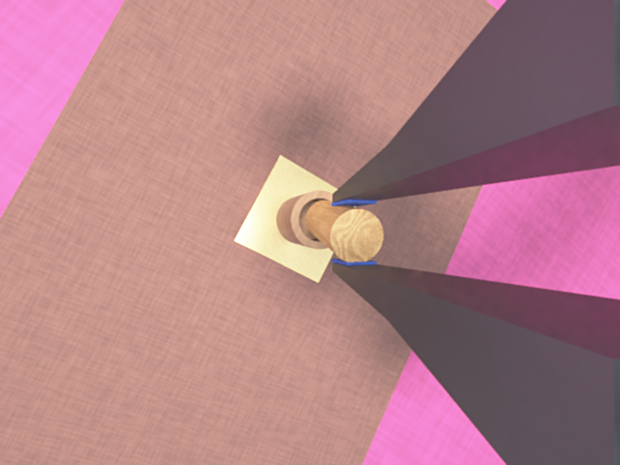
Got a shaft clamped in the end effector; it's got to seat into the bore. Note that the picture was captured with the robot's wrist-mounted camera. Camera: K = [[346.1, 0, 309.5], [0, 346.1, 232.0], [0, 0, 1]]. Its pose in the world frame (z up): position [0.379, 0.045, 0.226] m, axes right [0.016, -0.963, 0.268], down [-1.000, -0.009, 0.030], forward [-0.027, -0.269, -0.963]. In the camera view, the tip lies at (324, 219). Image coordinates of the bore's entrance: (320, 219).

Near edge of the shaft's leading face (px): (305, 219)
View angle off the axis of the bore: 17°
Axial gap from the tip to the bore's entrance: 0.0078 m
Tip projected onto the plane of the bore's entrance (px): (320, 219)
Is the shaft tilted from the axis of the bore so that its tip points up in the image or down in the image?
Up
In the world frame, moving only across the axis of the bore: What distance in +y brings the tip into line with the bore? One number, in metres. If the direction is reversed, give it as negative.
0.0001
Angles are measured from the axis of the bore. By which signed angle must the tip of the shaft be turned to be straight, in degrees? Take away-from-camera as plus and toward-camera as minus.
-6°
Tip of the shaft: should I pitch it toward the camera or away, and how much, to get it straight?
Toward, 6°
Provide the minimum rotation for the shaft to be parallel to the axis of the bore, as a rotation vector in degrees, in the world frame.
[6, 7, 0]
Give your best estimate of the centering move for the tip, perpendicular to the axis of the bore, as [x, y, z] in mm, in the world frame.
[-0.3, 0.1, 0.0]
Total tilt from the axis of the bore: 9°
